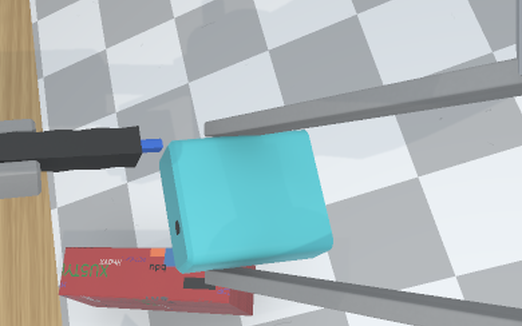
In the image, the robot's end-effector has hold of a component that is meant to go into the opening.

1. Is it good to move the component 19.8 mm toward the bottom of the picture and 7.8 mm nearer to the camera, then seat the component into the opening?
Yes. It's already straight, so go ahead.
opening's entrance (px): x=177, y=228
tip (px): x=161, y=145
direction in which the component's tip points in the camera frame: [0.98, -0.07, 0.19]
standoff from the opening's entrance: 0.2 mm
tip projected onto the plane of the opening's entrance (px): x=162, y=145
